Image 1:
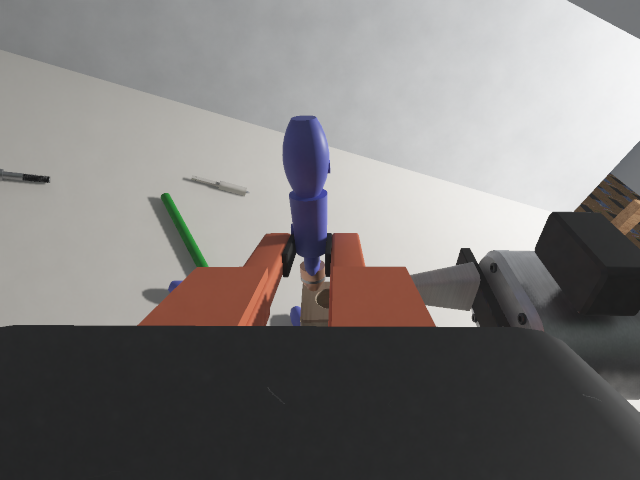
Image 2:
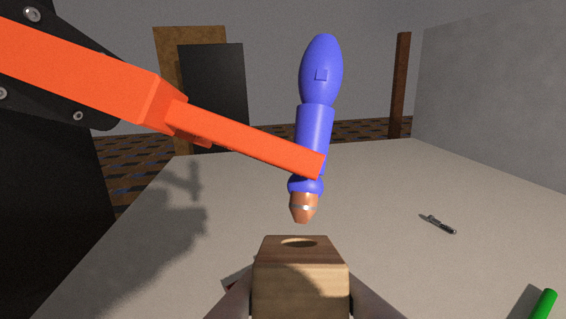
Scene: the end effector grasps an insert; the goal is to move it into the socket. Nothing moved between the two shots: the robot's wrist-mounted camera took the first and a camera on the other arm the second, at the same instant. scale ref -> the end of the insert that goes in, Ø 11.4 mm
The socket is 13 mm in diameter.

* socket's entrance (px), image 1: (329, 298)
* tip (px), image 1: (313, 288)
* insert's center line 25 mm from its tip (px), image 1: (310, 240)
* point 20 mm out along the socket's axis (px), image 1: (328, 265)
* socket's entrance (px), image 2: (299, 242)
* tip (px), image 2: (300, 222)
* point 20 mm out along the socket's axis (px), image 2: (299, 188)
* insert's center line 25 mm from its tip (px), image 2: (308, 161)
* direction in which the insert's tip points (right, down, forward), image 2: [-0.14, 0.99, -0.08]
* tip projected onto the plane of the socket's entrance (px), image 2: (300, 237)
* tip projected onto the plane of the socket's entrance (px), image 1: (314, 297)
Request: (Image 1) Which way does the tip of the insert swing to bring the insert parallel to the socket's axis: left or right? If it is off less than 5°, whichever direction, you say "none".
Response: none
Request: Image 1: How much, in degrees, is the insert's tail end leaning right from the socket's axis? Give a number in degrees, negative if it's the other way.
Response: -0.1
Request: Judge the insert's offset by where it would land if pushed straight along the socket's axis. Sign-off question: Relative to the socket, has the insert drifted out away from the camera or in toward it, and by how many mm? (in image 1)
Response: Out away from the camera, 1.0 mm
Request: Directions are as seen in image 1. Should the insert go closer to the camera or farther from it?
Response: Closer
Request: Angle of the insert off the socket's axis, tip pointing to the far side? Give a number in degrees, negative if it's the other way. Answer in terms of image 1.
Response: -7.9
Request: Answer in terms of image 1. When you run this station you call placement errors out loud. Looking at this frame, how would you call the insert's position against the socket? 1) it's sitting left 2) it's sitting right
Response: 1
